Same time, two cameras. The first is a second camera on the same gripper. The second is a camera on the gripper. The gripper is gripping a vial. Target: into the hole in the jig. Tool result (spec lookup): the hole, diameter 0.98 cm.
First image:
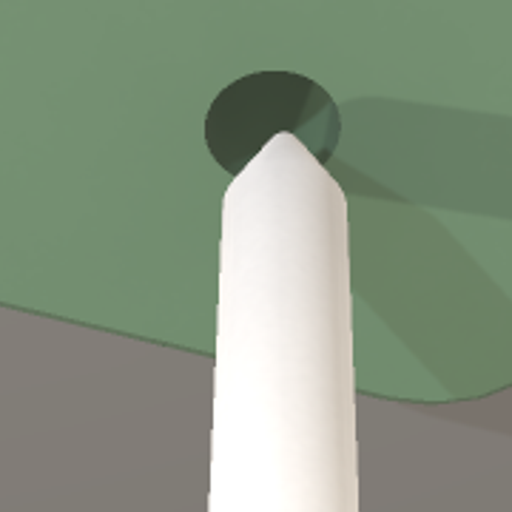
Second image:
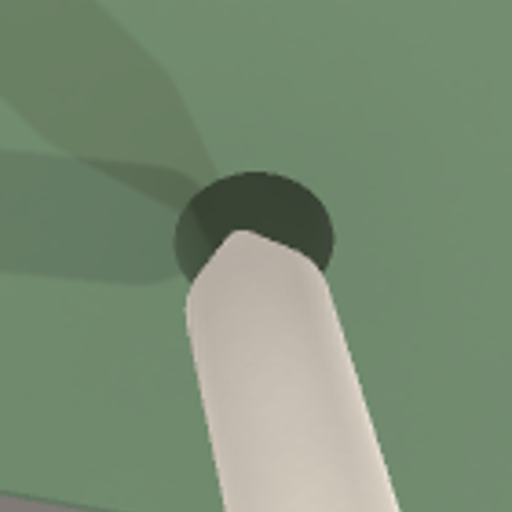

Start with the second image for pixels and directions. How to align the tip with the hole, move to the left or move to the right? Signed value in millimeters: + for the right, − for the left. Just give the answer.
0.8

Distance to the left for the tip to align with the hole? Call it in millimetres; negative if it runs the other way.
-0.8

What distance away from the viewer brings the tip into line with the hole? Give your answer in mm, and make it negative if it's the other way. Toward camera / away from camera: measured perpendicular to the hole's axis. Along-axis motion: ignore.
0.6

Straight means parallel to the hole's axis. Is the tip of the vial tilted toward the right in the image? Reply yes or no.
no

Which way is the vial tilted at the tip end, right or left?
Left

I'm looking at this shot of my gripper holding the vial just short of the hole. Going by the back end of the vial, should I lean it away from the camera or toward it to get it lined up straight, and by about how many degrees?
Away from the camera, 4°

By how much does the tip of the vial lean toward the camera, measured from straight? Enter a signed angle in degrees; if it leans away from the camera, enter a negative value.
-4°
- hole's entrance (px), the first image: [272, 128]
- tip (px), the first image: [284, 144]
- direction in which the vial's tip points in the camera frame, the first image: [0.17, -0.53, 0.83]
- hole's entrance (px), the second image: [254, 241]
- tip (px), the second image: [241, 245]
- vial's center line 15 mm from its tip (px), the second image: [275, 375]
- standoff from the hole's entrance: 1.3 mm
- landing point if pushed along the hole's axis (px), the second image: [240, 234]
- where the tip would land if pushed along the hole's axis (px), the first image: [283, 135]

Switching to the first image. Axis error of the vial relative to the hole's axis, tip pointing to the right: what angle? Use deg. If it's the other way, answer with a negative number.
5

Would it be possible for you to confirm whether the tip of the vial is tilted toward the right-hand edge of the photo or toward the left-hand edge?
It is tilted toward the right-hand edge.
